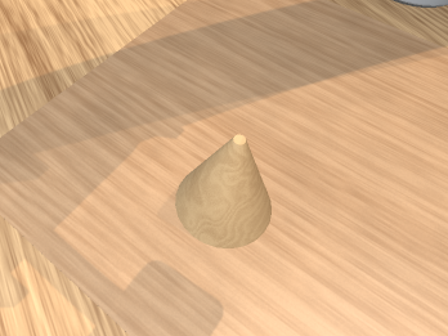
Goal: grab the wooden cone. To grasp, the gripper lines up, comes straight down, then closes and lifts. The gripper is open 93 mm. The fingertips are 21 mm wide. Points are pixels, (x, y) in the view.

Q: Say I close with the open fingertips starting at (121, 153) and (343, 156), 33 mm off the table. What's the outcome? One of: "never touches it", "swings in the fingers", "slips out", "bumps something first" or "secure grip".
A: secure grip
